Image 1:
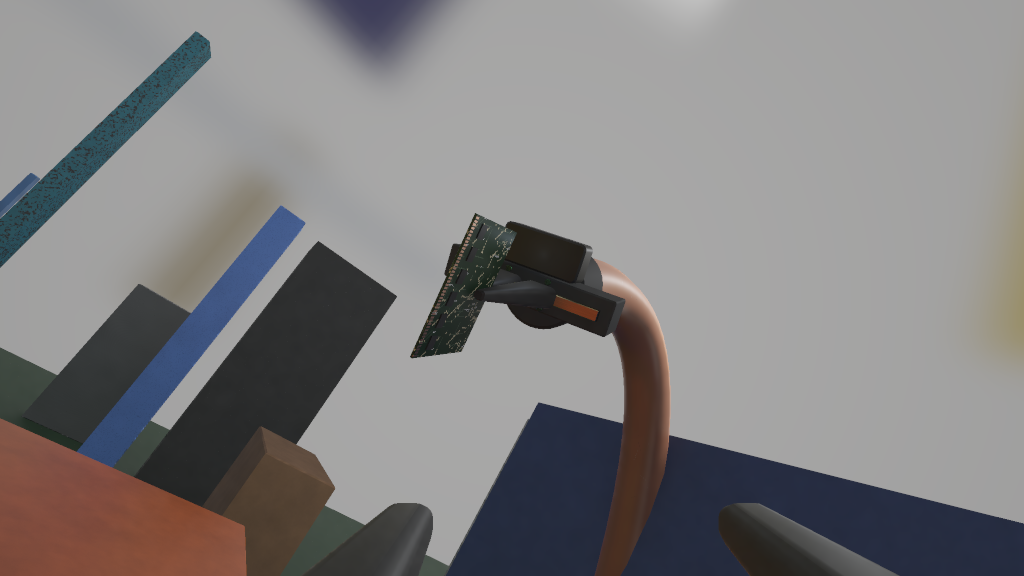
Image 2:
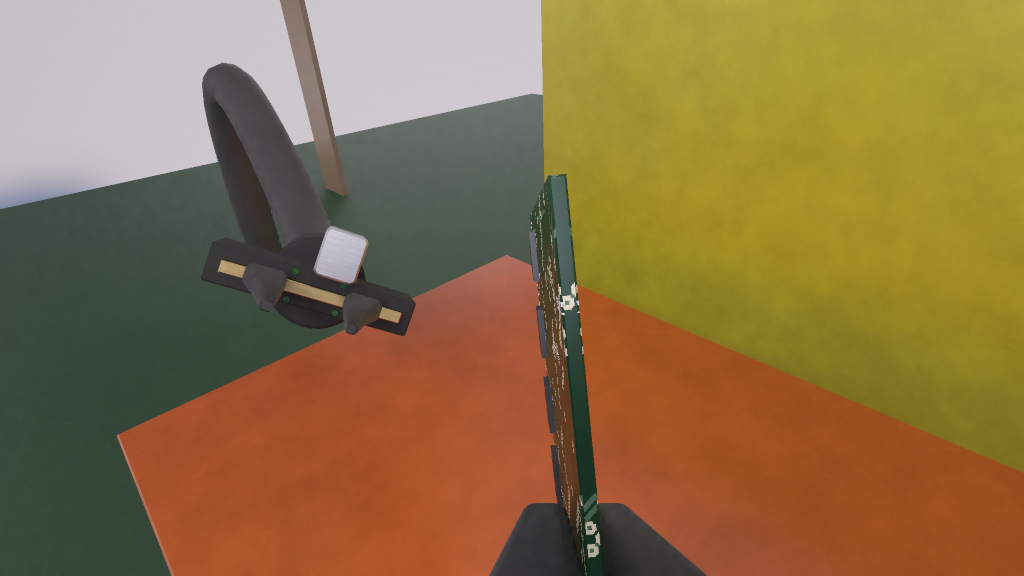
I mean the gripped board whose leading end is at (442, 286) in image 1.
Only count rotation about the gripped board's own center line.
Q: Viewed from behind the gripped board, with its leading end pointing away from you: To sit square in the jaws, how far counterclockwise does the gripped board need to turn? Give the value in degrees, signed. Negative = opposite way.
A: -6
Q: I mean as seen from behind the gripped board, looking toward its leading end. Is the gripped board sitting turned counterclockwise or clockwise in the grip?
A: Counterclockwise
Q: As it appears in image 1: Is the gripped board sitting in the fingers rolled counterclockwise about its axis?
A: No
